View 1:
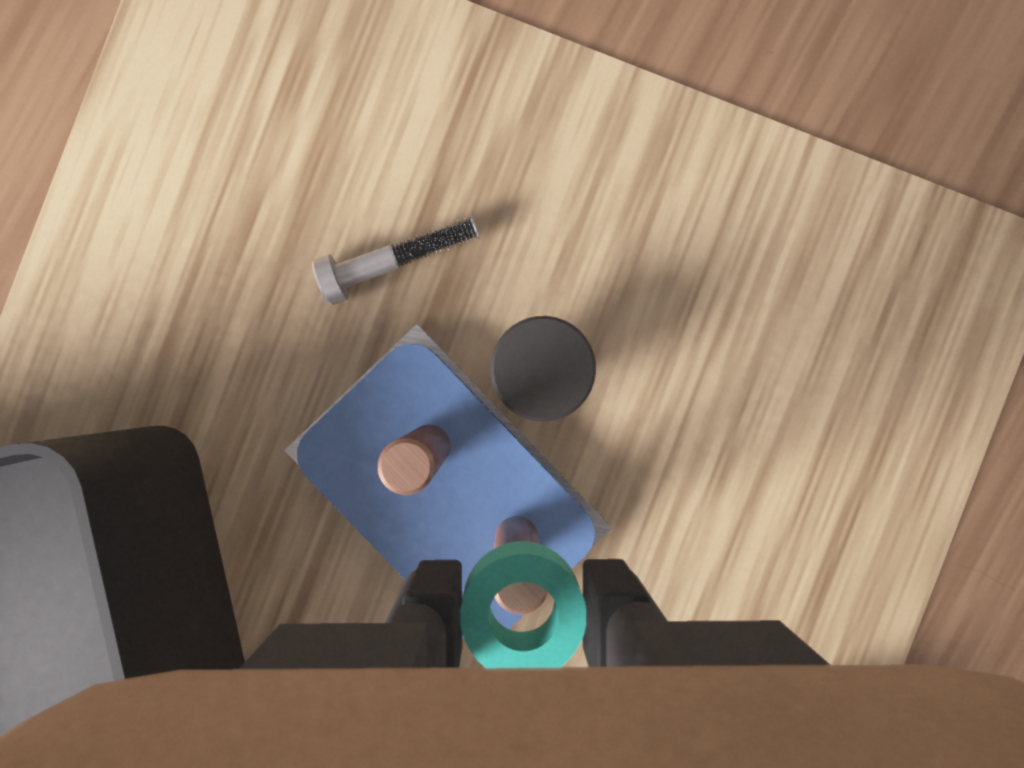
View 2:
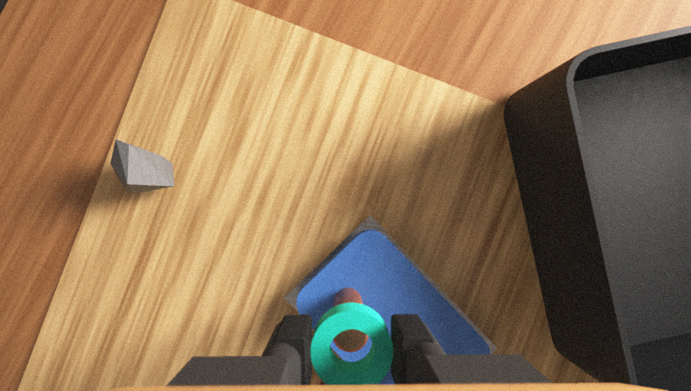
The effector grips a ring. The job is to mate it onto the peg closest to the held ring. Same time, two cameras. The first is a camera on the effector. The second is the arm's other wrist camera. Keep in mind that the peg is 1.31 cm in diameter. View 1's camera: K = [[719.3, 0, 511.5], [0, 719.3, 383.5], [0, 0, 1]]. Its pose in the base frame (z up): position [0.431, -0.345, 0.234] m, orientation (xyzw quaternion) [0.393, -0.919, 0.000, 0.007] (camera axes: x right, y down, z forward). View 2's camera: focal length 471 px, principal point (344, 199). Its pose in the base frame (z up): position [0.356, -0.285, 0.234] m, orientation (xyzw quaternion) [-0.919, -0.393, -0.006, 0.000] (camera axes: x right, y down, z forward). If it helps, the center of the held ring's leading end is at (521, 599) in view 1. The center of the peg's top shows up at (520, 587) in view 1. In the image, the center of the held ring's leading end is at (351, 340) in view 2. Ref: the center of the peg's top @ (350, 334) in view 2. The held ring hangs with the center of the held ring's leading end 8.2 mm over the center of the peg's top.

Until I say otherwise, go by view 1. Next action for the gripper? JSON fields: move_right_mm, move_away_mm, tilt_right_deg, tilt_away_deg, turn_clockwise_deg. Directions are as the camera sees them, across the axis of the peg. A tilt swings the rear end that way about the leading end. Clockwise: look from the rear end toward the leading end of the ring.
{"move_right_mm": 0.0, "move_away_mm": -0.3, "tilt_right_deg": 0, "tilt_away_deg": 0, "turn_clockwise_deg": 0}
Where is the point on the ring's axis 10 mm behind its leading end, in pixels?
(523, 614)
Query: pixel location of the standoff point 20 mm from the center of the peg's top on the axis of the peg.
(523, 615)
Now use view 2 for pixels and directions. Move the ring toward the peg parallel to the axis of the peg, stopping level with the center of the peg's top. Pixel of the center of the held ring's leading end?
(350, 333)
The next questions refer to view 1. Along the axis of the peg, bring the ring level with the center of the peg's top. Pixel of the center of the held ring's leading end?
(520, 588)
